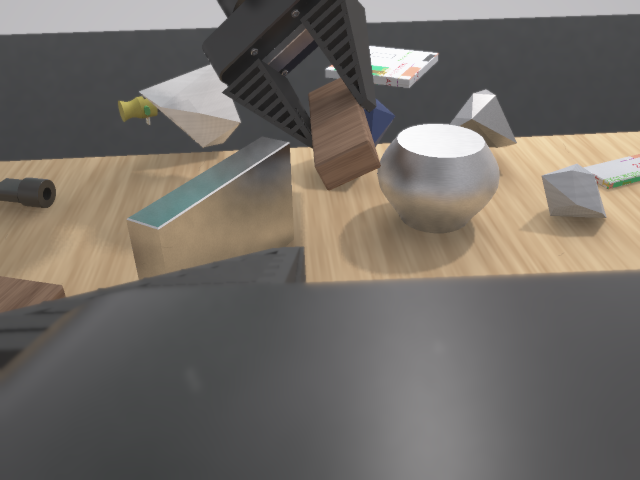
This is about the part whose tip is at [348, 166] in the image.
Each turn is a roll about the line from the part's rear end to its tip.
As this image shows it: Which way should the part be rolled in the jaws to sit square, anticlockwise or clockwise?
anticlockwise
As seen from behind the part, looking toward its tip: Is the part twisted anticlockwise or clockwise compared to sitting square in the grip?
anticlockwise
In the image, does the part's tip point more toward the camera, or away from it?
toward
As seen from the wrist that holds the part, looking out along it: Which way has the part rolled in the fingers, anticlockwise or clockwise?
anticlockwise
